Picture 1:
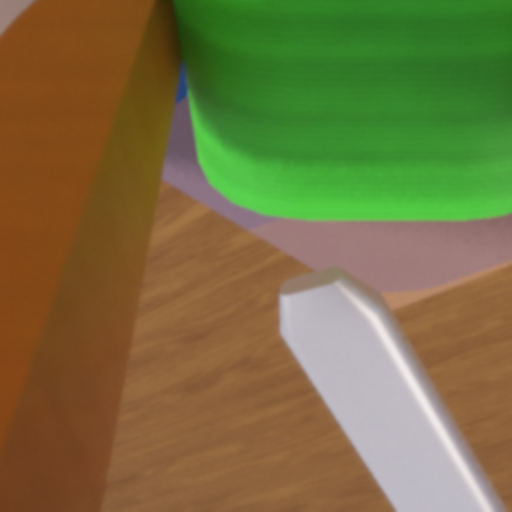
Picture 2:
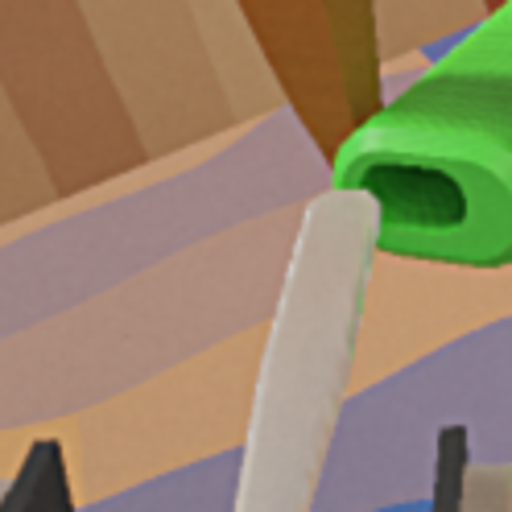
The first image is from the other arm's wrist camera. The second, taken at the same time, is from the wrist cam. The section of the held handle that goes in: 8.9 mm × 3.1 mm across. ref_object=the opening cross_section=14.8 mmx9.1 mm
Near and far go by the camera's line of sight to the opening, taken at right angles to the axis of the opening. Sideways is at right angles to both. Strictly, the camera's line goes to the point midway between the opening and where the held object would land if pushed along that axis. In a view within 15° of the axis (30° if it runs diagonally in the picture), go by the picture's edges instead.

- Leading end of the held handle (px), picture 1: (310,280)
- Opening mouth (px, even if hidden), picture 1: (365,163)
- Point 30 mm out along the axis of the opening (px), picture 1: (381,419)
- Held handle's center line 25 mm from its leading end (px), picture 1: (430,475)
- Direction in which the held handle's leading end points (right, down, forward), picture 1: [-0.35, -0.78, -0.51]
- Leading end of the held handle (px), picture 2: (347,196)
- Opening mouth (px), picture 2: (412,198)
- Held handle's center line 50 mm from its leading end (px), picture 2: (295,410)
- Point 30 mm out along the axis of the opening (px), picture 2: (302,307)
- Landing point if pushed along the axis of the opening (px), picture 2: (378,168)
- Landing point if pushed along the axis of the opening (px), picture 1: (302,195)

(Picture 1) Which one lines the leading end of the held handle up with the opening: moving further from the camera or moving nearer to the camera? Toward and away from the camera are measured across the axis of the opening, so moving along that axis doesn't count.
Further

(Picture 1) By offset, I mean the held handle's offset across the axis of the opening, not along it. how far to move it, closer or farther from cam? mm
farther, 3 mm

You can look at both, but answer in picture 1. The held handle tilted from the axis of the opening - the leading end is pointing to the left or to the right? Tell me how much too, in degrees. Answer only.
Left, 20.1°

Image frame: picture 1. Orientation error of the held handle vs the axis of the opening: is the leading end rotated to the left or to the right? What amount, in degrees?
Left, 20.1°

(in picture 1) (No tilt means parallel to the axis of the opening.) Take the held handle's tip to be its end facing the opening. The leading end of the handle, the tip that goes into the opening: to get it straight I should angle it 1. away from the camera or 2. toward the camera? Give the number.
2

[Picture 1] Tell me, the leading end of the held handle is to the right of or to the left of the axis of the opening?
Left

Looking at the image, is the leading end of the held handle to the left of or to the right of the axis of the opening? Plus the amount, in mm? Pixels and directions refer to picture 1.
Left, 5 mm

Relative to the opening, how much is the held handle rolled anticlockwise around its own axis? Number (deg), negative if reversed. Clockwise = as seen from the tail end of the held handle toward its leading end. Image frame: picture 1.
0.5

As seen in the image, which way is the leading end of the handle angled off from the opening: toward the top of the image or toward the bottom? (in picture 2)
top
